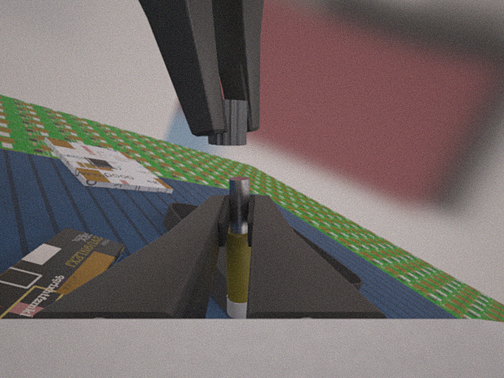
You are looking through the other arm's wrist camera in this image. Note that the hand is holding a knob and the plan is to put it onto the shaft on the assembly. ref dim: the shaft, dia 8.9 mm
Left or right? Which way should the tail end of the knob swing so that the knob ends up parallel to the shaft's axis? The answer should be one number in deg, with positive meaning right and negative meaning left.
-2

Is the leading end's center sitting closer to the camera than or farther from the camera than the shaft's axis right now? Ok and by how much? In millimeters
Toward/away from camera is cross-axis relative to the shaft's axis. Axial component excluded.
Can't tell exactly from this view: somewhere between 2 mm closer and 8 mm farther. I'd look again from closer, or from another side.

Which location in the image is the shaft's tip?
(239, 178)

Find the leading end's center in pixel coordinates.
(227, 144)

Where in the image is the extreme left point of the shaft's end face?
(228, 178)

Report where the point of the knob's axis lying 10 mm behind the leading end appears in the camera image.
(227, 119)

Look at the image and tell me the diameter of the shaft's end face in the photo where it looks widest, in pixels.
20

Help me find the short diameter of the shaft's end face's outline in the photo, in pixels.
4

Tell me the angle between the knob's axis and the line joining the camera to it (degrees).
85

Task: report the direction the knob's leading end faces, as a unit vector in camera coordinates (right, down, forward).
[-0.03, 0.97, 0.25]

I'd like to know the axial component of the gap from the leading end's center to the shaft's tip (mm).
15

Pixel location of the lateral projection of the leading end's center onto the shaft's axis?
(238, 143)

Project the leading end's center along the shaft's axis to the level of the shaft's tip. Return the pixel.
(228, 178)

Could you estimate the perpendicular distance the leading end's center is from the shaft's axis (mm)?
5
